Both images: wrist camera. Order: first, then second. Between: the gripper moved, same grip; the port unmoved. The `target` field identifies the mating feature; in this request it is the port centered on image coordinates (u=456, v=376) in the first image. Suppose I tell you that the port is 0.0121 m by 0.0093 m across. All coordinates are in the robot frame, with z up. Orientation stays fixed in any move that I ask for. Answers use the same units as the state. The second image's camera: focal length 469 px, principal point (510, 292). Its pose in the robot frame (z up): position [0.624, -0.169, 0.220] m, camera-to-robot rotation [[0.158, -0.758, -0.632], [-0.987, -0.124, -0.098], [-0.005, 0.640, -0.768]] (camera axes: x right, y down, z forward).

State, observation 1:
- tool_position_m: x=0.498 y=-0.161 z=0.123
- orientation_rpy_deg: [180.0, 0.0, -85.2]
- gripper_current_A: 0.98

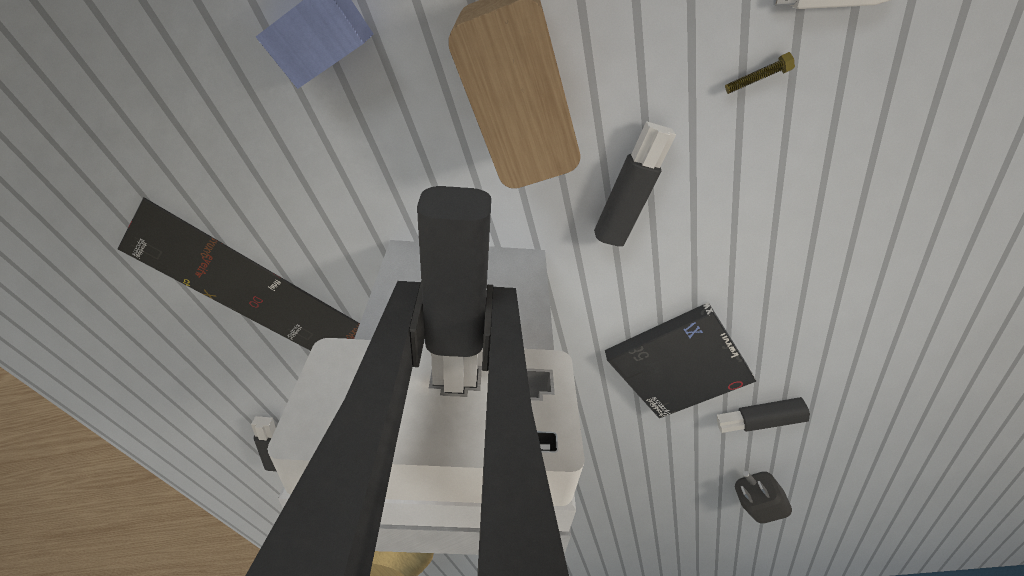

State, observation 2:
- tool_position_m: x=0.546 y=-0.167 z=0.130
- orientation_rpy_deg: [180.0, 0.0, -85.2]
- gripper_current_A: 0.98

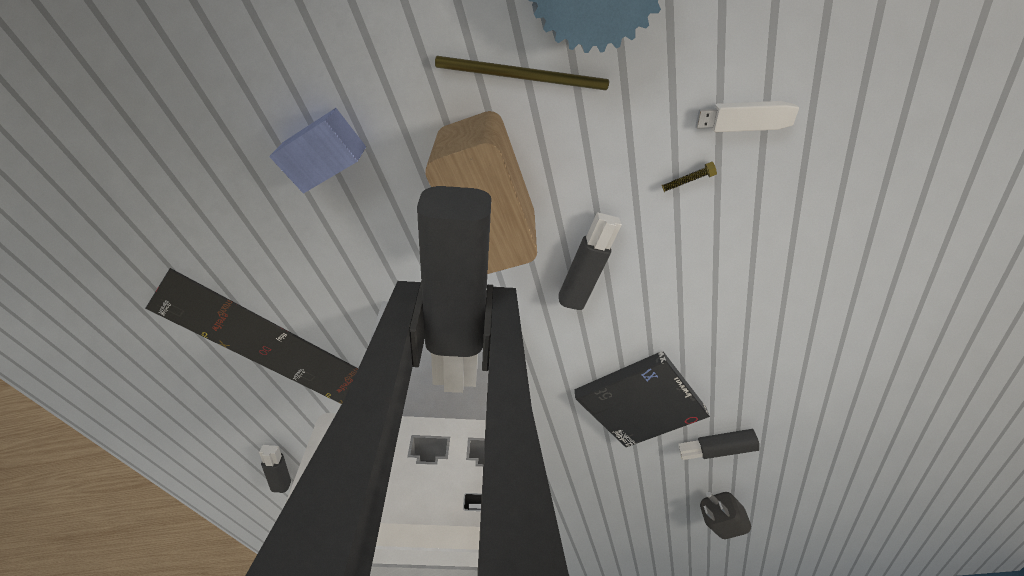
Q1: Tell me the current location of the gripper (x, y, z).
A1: x=0.546 y=-0.167 z=0.130
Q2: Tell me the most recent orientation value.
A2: [180.0, 0.0, -85.2]
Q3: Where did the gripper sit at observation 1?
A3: x=0.498 y=-0.161 z=0.123
